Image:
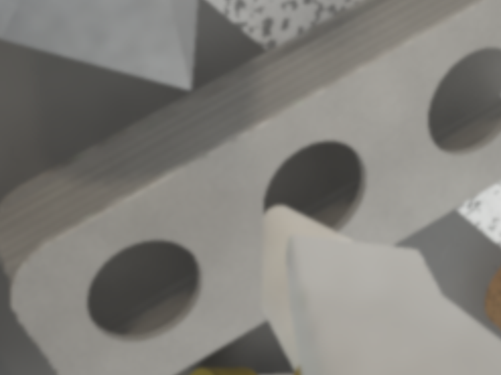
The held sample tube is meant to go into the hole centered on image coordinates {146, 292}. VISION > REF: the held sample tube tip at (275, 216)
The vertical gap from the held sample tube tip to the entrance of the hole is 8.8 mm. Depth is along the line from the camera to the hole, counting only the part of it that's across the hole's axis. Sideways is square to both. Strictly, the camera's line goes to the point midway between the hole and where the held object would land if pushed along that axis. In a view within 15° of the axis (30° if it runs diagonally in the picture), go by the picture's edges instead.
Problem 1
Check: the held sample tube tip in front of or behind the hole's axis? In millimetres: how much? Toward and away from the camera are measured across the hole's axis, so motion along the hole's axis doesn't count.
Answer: 2.9 mm in front

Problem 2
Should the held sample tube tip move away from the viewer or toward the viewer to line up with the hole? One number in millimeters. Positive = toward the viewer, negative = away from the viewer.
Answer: -2.9

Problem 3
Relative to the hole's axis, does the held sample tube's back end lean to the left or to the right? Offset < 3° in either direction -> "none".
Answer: Left

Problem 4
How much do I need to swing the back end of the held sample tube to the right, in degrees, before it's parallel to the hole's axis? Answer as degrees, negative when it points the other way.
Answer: 8

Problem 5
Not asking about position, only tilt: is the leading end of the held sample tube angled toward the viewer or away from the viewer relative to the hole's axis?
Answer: Toward

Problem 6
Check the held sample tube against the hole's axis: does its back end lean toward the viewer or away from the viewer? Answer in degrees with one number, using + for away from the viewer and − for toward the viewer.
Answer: 8

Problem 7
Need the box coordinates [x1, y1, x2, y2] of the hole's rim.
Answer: [87, 240, 202, 341]

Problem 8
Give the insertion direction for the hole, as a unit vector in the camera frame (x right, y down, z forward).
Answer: [-0.40, -0.50, 0.77]

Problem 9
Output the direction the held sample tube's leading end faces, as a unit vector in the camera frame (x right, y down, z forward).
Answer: [-0.35, -0.66, 0.66]

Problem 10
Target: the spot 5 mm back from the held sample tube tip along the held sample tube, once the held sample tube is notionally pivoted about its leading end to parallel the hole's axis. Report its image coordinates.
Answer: (287, 228)

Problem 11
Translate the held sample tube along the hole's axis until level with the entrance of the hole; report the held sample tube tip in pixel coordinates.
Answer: (257, 195)
